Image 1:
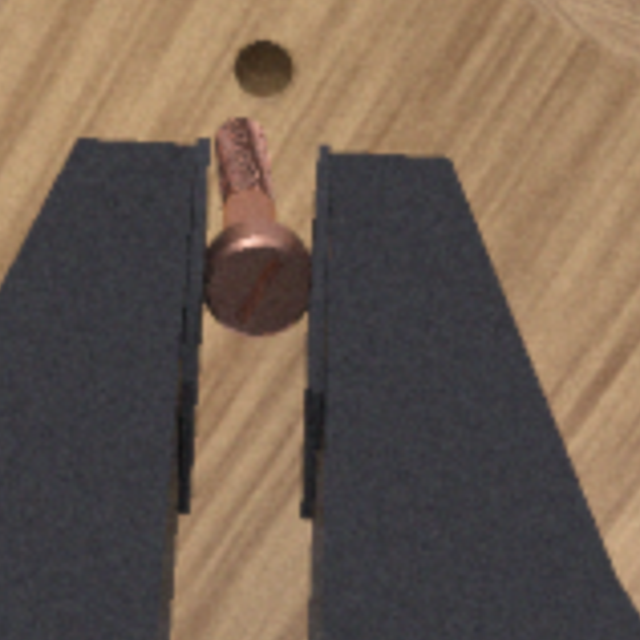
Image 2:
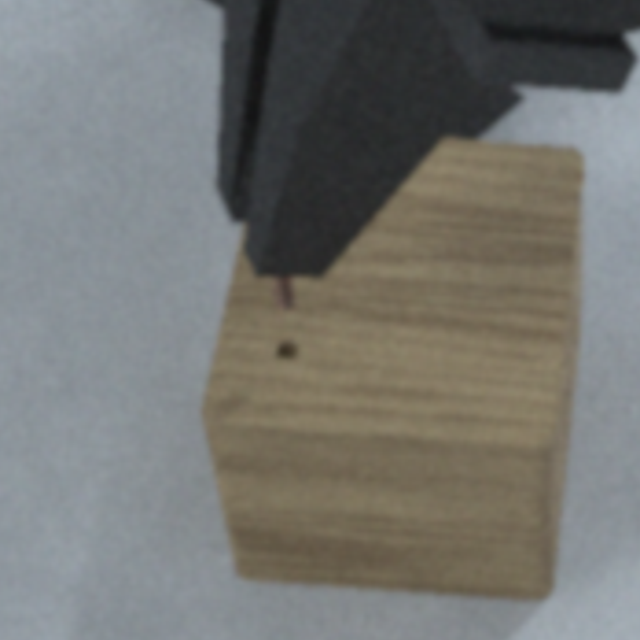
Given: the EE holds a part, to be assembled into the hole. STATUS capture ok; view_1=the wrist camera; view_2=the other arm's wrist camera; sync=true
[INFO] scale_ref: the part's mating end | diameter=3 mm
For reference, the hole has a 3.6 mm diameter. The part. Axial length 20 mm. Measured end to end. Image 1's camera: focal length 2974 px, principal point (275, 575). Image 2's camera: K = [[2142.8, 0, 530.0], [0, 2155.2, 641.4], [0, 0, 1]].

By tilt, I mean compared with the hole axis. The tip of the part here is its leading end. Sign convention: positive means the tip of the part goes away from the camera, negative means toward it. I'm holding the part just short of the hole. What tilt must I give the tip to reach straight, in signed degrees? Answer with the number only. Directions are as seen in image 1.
3
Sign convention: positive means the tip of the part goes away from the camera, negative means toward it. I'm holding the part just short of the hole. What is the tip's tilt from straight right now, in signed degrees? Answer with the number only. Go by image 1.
-3
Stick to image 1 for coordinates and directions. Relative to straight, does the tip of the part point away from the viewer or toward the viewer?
toward
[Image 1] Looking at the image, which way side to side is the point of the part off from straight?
Left
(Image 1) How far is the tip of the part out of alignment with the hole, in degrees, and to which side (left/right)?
4 degrees, left
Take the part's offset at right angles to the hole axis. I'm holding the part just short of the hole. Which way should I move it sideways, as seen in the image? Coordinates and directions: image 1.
Right.
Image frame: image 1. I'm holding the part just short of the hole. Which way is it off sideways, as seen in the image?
Left.
